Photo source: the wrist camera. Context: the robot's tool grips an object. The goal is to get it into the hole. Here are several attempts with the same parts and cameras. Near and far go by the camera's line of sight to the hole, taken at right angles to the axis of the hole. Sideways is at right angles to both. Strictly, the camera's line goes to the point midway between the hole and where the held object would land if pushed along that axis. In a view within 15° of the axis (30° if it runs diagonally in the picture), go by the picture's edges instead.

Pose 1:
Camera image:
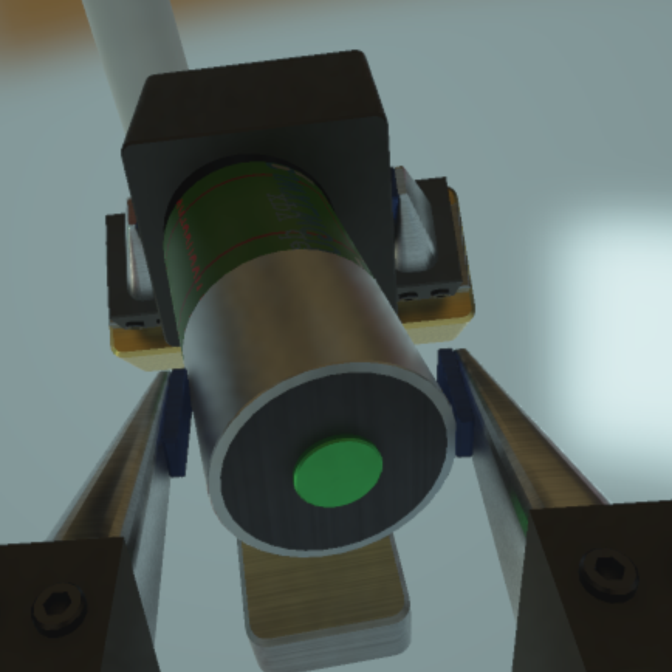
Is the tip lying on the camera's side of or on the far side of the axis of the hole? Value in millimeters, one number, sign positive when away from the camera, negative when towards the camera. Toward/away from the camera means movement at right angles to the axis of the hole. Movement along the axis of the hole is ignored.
0.0
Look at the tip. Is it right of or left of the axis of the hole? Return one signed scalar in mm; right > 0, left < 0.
0.0
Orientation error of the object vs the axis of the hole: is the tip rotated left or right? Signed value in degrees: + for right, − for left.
-11
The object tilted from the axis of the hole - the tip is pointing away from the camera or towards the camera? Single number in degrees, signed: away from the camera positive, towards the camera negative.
2
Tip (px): (250, 241)

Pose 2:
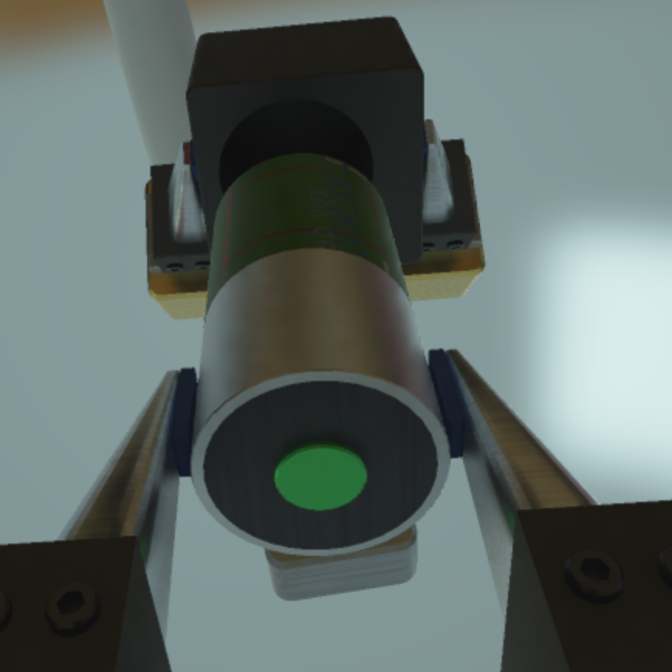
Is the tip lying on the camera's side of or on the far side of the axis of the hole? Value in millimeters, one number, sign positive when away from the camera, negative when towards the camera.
0.0
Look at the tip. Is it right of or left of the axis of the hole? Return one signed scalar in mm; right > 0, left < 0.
0.0
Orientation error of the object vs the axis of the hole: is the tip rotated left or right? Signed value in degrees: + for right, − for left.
0
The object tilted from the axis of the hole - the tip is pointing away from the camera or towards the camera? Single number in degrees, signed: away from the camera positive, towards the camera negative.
0
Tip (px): (300, 232)

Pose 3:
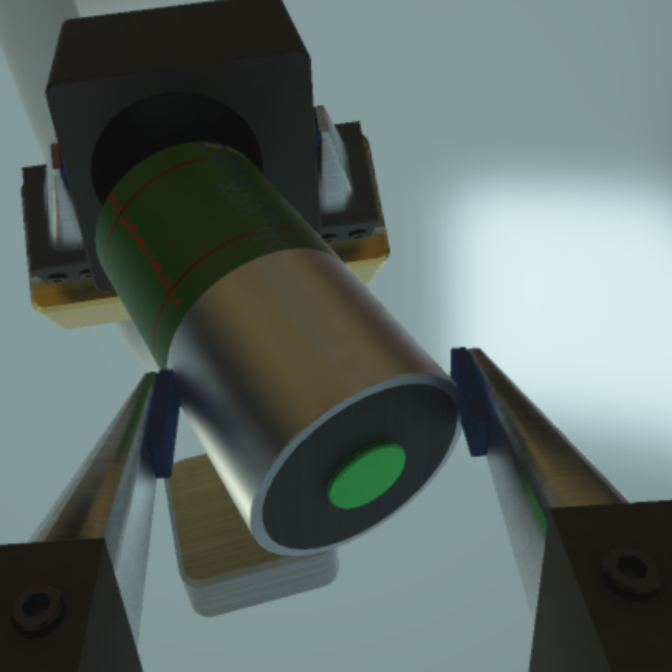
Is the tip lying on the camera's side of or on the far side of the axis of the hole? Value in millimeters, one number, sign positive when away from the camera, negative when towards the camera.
2.1
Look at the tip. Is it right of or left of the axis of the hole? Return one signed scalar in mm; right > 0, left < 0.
0.1
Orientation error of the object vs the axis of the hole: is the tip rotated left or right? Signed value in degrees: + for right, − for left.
-20
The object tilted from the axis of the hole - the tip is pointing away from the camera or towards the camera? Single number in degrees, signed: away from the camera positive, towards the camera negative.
-6
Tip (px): (182, 222)

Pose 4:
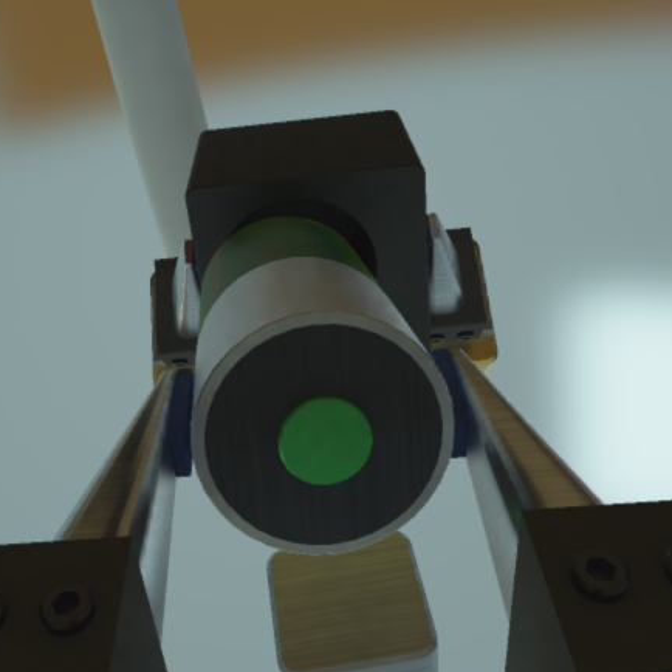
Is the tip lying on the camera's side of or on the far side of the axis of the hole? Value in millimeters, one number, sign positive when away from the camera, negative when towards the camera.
-1.9
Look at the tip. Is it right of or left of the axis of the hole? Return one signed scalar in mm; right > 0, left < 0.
-3.0
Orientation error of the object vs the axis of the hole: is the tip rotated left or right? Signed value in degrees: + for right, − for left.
-4
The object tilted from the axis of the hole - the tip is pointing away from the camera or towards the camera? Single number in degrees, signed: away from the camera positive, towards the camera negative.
13
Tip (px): (284, 298)

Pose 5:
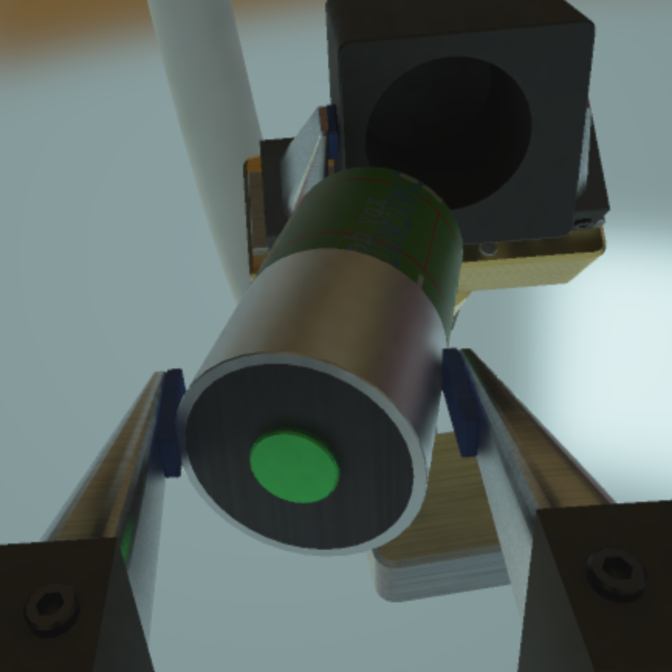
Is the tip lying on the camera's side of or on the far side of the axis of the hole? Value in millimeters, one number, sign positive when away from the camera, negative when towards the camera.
6.5
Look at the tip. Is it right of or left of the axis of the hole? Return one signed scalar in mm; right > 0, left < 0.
-20.5
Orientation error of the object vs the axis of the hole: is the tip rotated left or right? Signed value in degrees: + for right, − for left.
14
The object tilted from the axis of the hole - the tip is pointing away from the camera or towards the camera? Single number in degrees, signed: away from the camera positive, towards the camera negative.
9
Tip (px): (373, 247)

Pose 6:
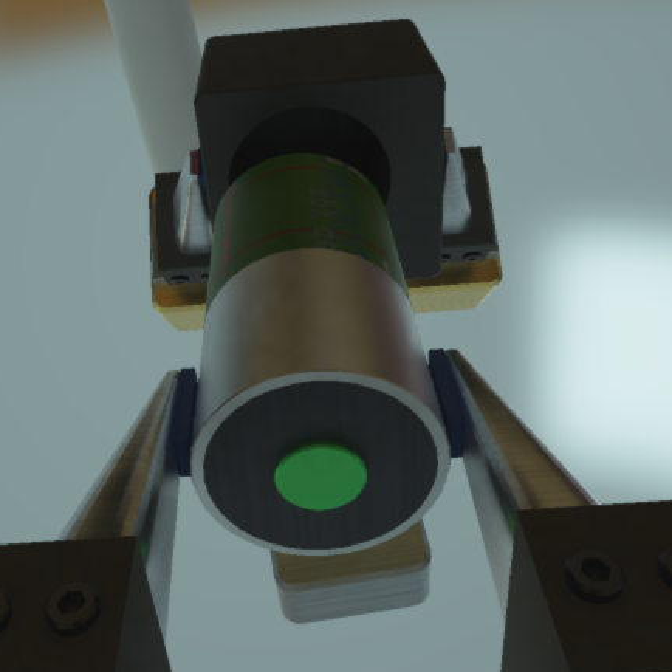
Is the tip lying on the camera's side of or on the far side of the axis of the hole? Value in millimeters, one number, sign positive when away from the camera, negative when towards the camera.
1.7
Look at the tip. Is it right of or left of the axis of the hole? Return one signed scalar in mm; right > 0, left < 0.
-2.6
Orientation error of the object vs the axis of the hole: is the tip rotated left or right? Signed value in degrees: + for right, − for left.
0
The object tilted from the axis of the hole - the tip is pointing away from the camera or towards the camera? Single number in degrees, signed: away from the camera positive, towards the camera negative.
0
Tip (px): (300, 232)

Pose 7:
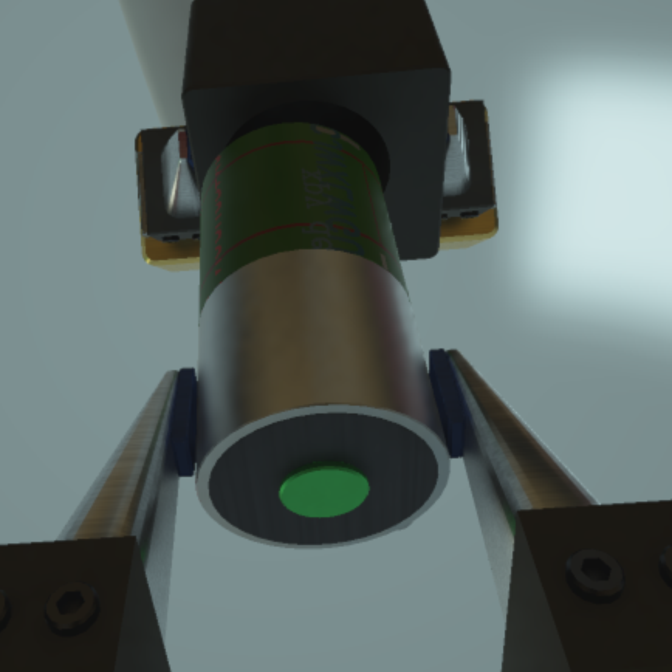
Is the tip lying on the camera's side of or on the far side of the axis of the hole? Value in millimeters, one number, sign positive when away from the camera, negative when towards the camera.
-2.9
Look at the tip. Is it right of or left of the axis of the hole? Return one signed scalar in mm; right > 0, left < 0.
-3.0
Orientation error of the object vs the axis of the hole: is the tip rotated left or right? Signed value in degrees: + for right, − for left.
-2
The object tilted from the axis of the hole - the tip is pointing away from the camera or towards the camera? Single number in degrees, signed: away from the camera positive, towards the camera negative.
1
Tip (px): (290, 197)

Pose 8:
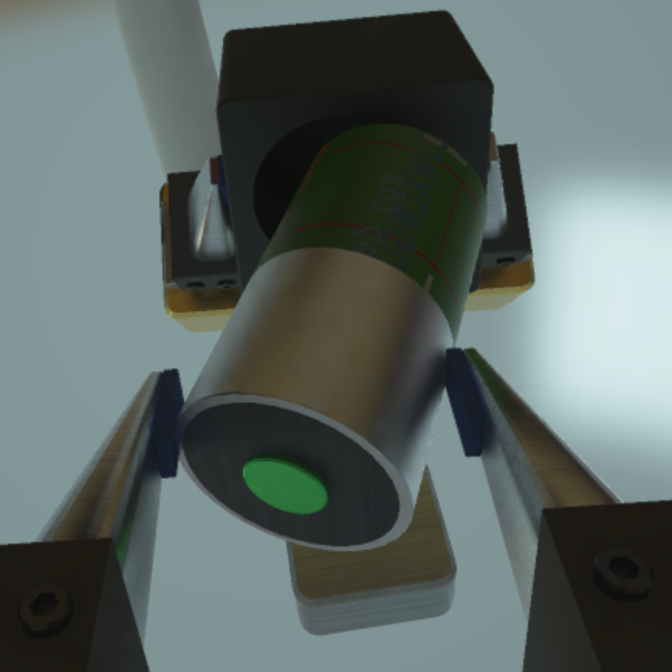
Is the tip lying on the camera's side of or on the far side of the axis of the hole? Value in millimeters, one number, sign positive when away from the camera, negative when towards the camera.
-0.2
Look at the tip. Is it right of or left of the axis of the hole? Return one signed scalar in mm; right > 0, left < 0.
9.5
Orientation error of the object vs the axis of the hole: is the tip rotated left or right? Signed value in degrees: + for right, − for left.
22
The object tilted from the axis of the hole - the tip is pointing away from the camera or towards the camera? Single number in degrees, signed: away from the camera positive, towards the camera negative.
-3
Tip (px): (395, 200)
